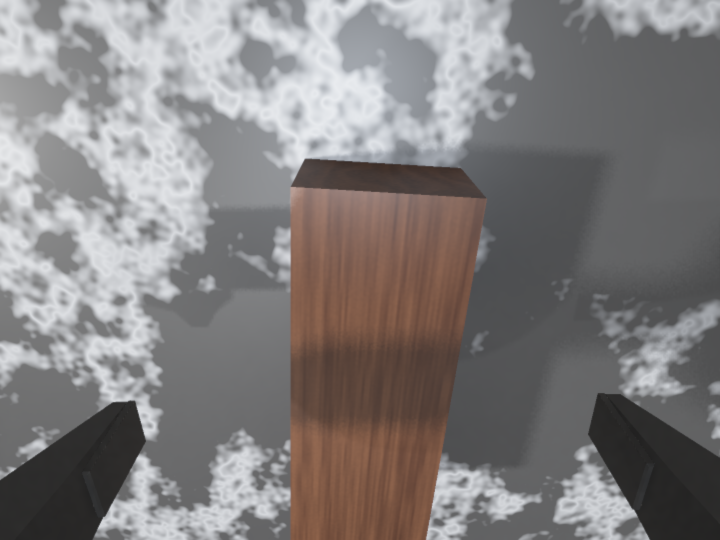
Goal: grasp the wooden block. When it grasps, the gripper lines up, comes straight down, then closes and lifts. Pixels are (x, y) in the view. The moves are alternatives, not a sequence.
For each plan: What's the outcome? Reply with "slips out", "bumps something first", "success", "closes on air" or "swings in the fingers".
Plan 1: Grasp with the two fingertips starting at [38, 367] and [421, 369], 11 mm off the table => bumps something first
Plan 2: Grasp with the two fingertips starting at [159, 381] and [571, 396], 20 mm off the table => success
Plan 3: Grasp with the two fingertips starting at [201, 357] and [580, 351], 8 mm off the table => success
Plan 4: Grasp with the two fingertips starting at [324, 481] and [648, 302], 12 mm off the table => bumps something first
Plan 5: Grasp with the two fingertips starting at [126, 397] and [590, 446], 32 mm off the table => closes on air
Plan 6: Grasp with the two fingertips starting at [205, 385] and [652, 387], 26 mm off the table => closes on air
